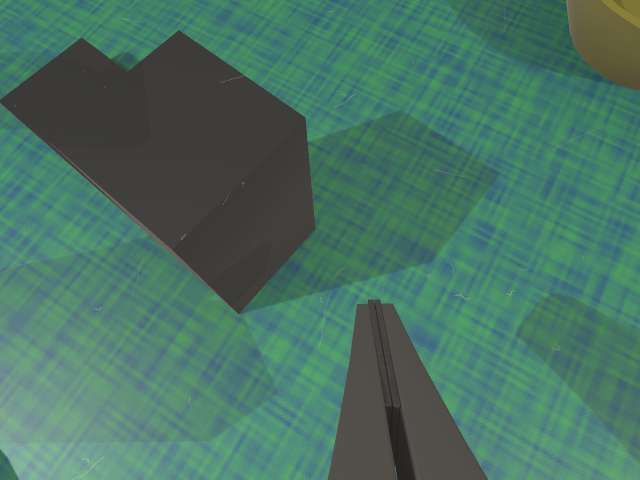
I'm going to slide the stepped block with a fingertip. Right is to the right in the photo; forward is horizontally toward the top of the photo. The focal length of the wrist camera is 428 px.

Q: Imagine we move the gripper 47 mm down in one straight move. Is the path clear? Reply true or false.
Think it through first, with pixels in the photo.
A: Path of the gripper's tip: [372, 326] to [359, 350]
Height above the table: 64 mm to 17 mm
Nothing is in the way.
Answer: true

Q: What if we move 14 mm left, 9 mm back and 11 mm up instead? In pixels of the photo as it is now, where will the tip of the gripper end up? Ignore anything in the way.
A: [309, 365]

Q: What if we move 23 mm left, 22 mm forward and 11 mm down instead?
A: [282, 253]

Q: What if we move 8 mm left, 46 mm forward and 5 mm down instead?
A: [334, 165]

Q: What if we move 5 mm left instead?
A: [353, 327]

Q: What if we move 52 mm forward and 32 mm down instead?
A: [357, 188]

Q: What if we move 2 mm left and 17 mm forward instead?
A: [360, 256]

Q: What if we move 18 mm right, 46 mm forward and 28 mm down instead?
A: [413, 199]
